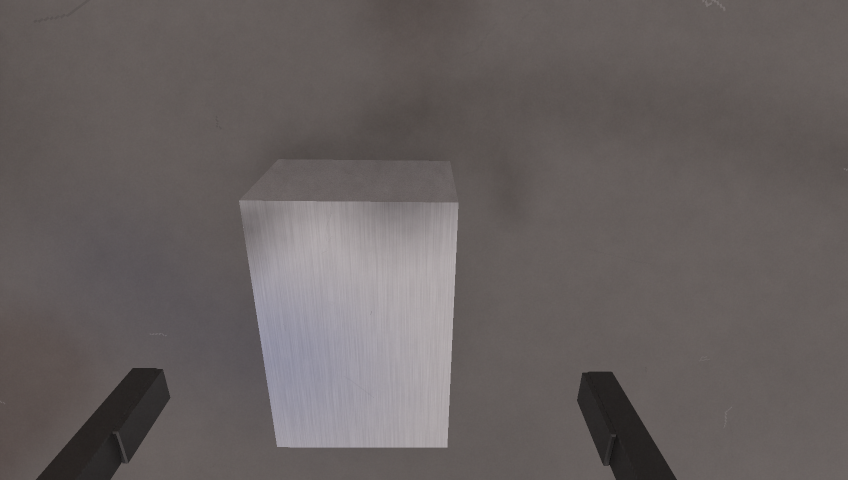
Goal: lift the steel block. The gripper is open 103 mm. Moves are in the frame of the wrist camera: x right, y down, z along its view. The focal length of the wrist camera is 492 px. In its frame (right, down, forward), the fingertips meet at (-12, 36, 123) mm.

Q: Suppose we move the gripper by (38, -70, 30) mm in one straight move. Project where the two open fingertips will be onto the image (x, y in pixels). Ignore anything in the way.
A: (340, 129) and (670, 134)

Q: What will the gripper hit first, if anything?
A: The steel block

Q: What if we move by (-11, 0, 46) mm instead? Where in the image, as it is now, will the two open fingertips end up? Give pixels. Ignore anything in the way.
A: (206, 343) and (506, 346)

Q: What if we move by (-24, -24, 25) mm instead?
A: (131, 278) and (475, 282)

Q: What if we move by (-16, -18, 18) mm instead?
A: (145, 303) and (504, 306)

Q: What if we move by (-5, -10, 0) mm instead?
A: (148, 344) and (560, 347)

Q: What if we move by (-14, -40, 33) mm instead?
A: (178, 225) and (503, 229)

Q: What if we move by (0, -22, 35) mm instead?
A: (225, 282) and (546, 285)
